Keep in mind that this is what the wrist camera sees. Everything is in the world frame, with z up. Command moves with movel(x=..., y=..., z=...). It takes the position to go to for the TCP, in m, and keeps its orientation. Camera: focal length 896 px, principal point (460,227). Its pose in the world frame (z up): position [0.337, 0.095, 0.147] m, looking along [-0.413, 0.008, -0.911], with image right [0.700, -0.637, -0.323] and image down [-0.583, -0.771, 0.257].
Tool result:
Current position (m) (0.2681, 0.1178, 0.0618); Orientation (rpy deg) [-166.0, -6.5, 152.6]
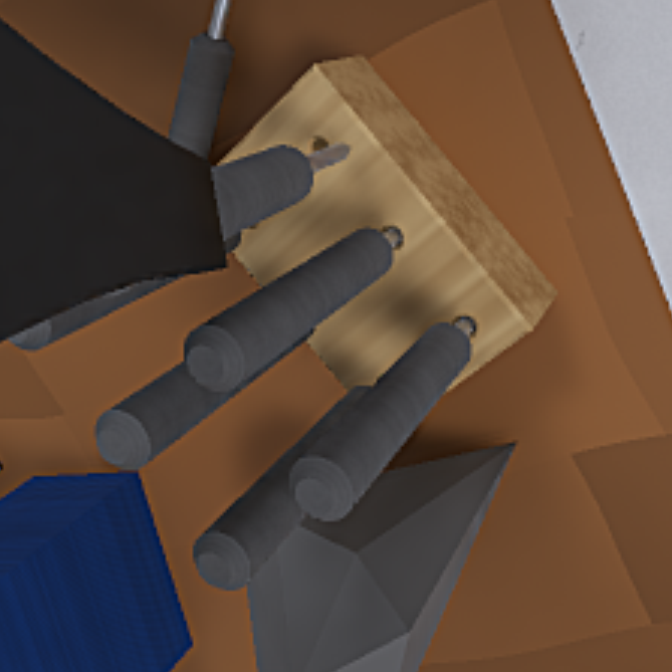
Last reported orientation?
[-166.0, -6.5, 152.6]

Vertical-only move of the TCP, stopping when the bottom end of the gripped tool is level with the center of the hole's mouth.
movel(x=0.2681, y=0.1178, z=0.0616)

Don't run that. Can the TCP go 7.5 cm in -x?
movel(x=0.1931, y=0.1178, z=0.0618)
